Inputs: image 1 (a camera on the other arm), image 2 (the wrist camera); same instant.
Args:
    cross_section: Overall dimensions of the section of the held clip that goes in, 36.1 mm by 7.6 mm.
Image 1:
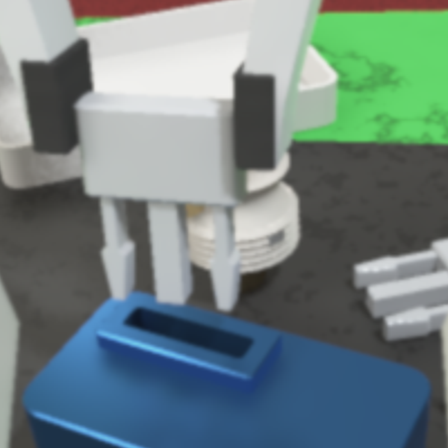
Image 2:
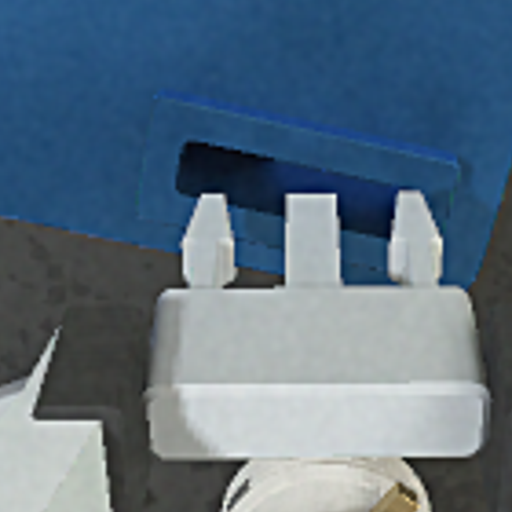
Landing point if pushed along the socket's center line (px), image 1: (179, 330)
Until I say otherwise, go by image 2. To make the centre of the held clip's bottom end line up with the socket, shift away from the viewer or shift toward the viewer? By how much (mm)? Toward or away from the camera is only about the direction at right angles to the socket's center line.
0 mm
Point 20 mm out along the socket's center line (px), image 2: (294, 234)
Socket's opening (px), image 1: (187, 331)
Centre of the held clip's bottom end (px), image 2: (311, 215)
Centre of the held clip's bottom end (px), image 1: (174, 297)
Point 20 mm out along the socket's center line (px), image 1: (180, 272)
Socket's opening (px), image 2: (296, 191)
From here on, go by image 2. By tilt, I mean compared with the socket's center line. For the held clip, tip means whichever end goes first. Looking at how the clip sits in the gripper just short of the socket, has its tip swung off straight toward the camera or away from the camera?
Its tip has swung 9° toward the camera.
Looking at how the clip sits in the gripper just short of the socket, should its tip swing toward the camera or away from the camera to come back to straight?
Its tip should swing 9° away from the camera.
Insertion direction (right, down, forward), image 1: [0.05, 0.73, 0.68]
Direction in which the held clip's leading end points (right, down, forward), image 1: [0.03, 0.83, 0.56]
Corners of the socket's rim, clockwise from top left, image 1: (136, 305), (256, 339), (241, 359), (120, 324)
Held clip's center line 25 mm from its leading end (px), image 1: (167, 209)
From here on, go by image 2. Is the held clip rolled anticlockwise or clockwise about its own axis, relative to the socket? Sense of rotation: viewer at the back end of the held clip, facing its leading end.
Anticlockwise
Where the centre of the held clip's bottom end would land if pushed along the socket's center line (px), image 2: (311, 192)
